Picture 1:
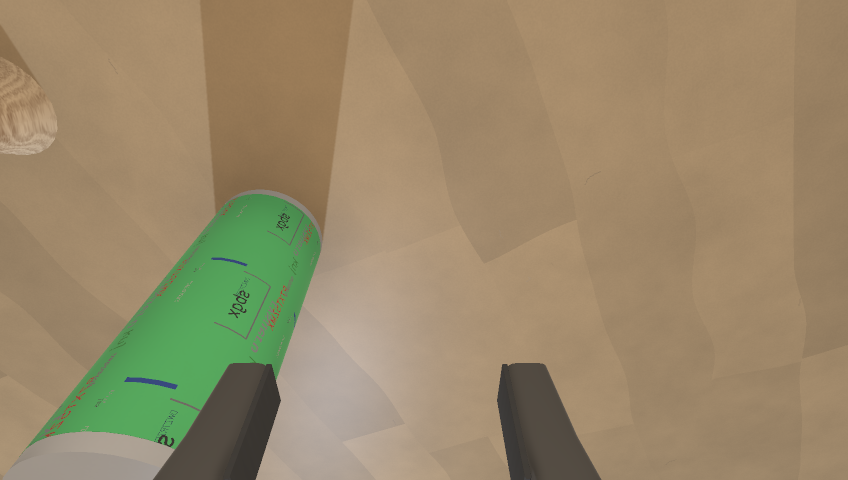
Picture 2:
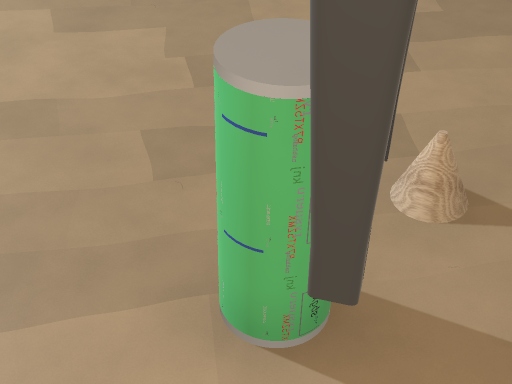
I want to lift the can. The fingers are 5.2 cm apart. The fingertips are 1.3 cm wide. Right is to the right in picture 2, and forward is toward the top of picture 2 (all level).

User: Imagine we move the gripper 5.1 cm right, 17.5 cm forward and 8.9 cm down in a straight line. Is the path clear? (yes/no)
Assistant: yes
